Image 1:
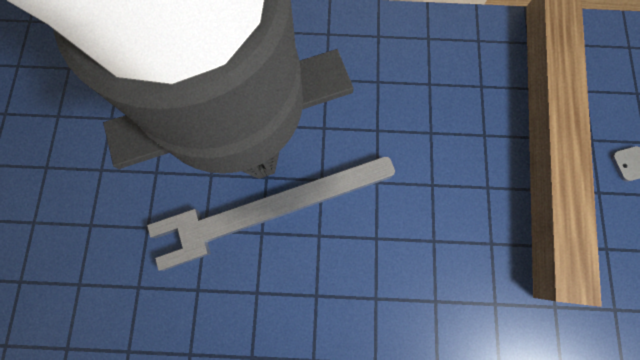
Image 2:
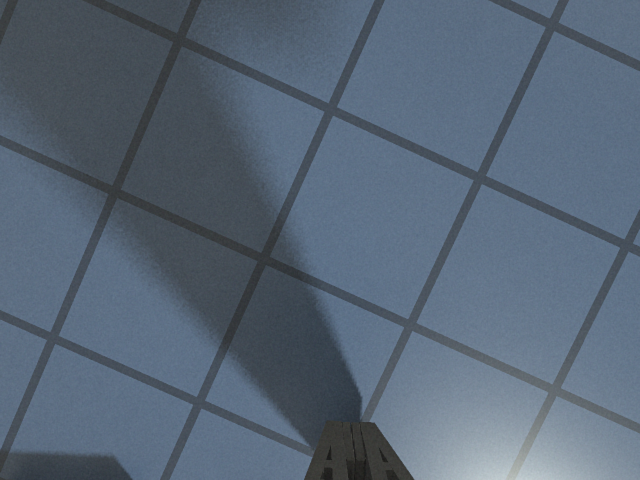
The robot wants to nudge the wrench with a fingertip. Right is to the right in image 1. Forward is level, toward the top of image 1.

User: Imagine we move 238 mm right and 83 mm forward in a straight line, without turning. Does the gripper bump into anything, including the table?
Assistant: Yes.
